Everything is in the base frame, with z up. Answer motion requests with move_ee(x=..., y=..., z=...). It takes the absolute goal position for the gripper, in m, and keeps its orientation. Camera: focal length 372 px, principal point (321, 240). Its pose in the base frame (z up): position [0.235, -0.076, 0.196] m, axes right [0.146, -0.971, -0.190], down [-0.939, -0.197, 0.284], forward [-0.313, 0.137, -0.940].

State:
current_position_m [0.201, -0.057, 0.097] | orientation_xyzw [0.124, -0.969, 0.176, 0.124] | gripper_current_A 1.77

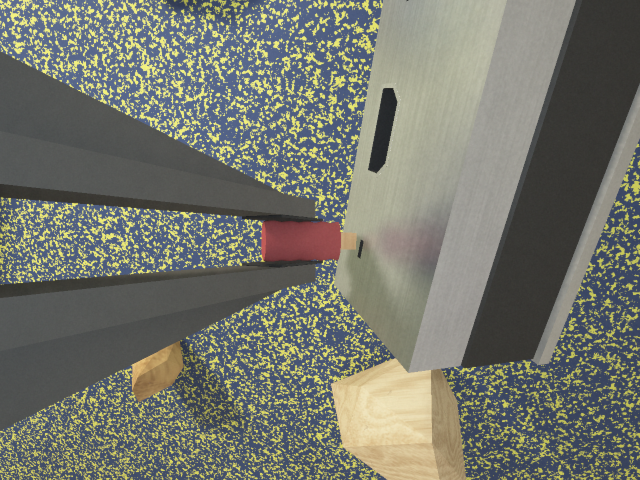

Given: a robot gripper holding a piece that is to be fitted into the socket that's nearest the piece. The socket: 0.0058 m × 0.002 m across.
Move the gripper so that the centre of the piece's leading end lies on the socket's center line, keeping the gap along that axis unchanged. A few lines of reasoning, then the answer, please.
Now at [0.201, -0.057, 0.097]
Move by [-0.002, -0.001, 0.002]
x: 0.201 - 0.002 = 0.199
y: -0.057 - 0.001 = -0.058
z: 0.097 + 0.002 = 0.099
Answer: move_ee(x=0.199, y=-0.058, z=0.099)
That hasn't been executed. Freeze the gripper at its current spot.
move_ee(x=0.201, y=-0.057, z=0.097)
